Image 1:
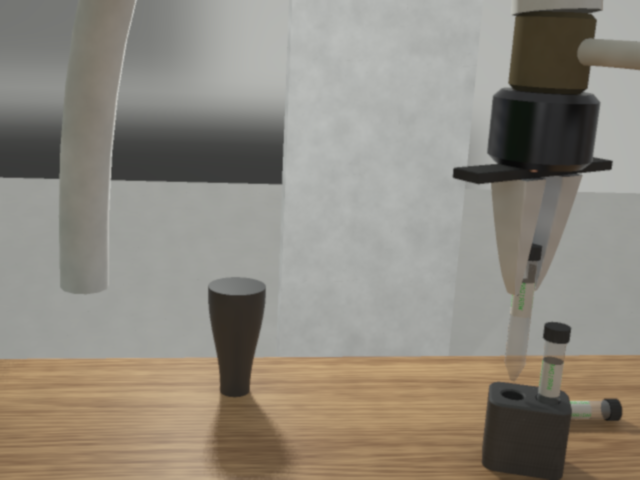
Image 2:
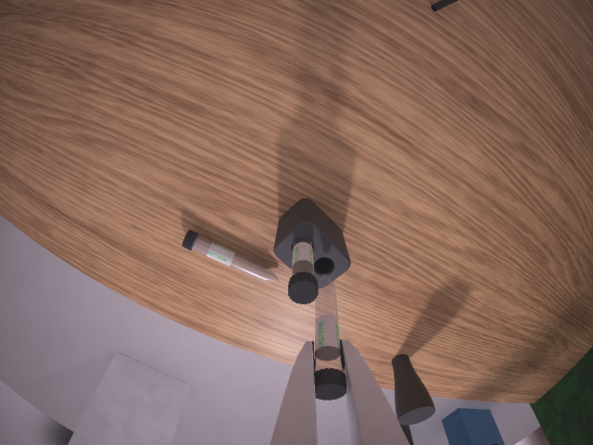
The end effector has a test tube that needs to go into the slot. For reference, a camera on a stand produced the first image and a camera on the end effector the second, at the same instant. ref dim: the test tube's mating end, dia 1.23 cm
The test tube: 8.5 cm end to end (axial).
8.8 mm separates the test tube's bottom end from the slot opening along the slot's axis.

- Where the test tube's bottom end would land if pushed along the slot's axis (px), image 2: [324, 268]
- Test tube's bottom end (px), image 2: [324, 276]
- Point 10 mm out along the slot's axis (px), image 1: [514, 379]
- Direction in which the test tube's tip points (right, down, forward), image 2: [0.05, -0.45, 0.89]
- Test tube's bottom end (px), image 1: [512, 380]
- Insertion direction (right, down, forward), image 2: [0.02, -0.41, 0.91]
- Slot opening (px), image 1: [513, 394]
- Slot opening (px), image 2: [324, 266]
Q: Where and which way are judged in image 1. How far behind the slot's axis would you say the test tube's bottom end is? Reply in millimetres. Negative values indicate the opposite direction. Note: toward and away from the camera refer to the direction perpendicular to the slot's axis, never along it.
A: 0.9
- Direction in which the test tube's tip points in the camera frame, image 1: [-0.06, 0.98, 0.20]
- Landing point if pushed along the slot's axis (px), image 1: [511, 393]
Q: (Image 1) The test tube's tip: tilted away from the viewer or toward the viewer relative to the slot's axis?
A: Toward
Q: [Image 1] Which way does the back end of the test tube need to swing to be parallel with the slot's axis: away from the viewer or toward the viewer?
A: Toward
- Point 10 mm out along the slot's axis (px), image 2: [325, 275]
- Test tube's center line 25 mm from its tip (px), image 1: [517, 341]
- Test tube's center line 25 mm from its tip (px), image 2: [326, 301]
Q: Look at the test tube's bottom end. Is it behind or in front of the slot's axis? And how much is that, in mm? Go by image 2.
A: Behind, 1.4 mm
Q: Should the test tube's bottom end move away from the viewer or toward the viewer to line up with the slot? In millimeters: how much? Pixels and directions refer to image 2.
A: Toward, 1.4 mm
